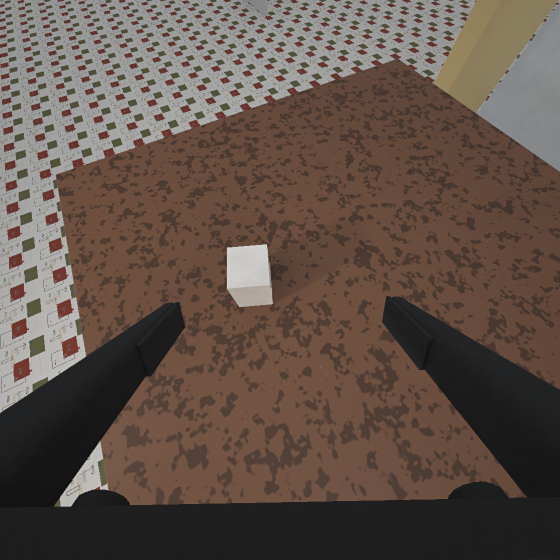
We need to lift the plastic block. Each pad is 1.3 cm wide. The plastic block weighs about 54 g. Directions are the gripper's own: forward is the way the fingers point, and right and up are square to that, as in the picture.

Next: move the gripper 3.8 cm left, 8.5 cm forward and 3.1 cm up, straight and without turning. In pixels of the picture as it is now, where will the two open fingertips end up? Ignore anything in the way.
(170, 219) and (287, 216)

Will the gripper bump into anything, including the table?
No

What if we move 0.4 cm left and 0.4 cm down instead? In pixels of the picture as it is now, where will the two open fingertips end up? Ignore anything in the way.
(175, 323) and (372, 318)

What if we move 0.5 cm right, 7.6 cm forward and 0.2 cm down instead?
(230, 264) and (345, 261)

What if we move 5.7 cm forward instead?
(217, 270) and (346, 266)

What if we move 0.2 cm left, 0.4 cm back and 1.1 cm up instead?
(169, 296) and (387, 290)
